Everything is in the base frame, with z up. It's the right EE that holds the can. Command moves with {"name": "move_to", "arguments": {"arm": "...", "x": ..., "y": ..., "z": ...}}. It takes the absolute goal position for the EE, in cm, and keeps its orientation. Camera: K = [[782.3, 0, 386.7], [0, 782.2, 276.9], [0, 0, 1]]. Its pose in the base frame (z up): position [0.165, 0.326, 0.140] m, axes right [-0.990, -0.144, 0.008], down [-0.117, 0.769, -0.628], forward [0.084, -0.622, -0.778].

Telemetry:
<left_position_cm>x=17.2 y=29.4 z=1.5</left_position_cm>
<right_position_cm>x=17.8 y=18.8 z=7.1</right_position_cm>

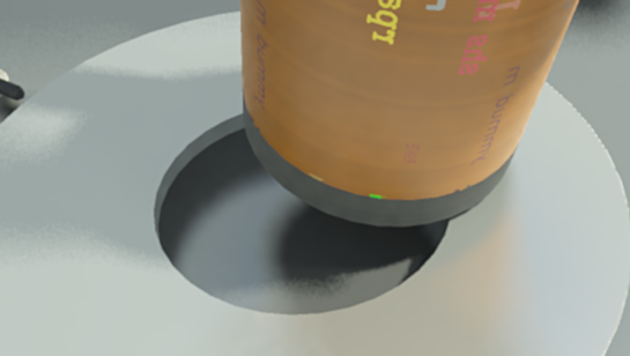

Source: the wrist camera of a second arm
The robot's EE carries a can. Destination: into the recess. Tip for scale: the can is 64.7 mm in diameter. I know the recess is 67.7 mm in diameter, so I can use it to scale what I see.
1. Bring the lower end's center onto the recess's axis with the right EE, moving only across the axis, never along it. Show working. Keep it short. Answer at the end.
Now at x=17.8 y=18.8 z=7.1
Move by x=1.4 y=2.2 z=0.0
x: 17.8 + 1.4 = 19.2
y: 18.8 + 2.2 = 21.0
z: 7.1 + 0.0 = 7.1
Final answer: {"name": "move_to", "arguments": {"arm": "right", "x": 19.2, "y": 21.0, "z": 7.1}}
